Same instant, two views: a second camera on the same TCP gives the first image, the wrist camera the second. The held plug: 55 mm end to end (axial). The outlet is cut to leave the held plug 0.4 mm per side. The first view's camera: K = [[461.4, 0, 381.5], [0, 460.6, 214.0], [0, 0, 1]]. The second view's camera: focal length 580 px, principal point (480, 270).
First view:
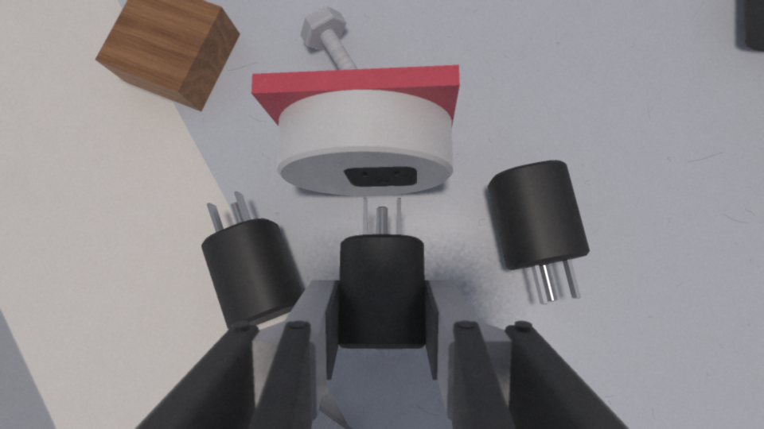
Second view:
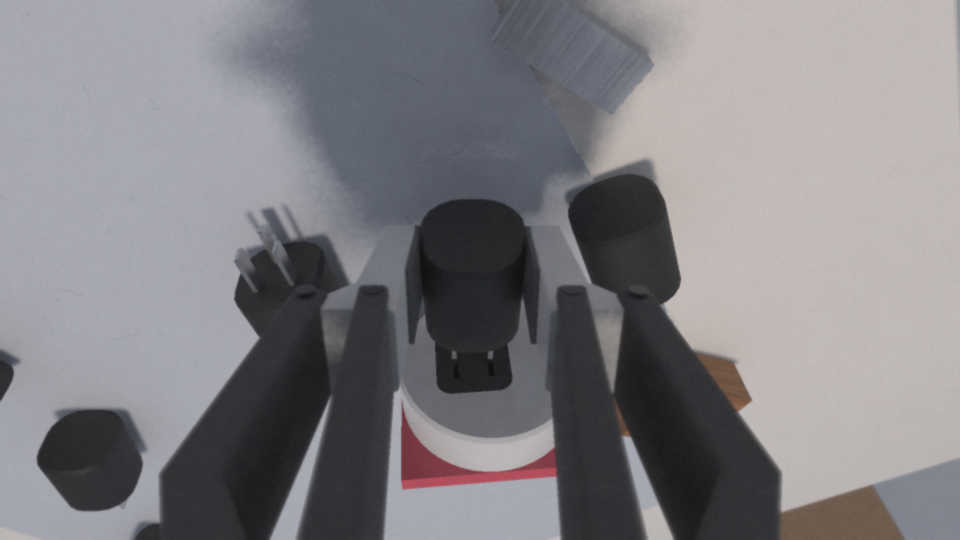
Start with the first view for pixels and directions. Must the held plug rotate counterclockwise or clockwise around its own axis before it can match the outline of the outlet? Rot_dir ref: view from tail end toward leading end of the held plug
Counterclockwise
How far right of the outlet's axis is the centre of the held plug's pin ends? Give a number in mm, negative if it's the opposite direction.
0.1
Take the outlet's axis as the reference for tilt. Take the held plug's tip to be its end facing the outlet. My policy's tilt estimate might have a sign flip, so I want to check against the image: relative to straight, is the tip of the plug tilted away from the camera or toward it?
The tip is tilted away from the camera.
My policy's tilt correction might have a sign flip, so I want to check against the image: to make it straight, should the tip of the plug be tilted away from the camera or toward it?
The tip should be tilted toward the camera.
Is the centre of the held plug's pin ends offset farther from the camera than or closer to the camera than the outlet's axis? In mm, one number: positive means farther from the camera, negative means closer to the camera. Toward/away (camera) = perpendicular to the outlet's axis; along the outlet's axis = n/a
0.3
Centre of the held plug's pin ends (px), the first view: (382, 203)
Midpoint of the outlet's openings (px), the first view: (381, 177)
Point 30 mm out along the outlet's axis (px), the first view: (382, 253)
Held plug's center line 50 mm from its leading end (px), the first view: (381, 335)
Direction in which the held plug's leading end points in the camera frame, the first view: [0.00, -0.97, 0.26]
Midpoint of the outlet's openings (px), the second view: (472, 358)
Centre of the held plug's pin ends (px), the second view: (472, 339)
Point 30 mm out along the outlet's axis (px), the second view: (472, 304)
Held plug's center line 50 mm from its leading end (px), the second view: (472, 244)
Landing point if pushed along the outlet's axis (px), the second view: (472, 357)
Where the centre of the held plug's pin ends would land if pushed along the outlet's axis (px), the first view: (382, 177)
